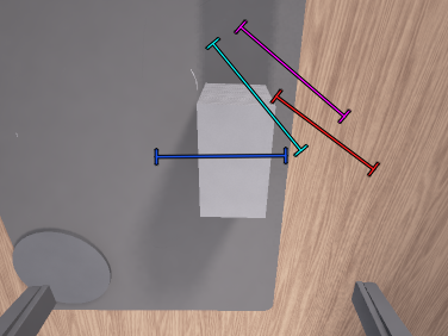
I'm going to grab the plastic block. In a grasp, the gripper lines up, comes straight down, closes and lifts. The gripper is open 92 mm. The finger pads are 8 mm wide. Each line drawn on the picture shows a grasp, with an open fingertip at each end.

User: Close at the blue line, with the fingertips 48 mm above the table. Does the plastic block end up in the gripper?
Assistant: Yes
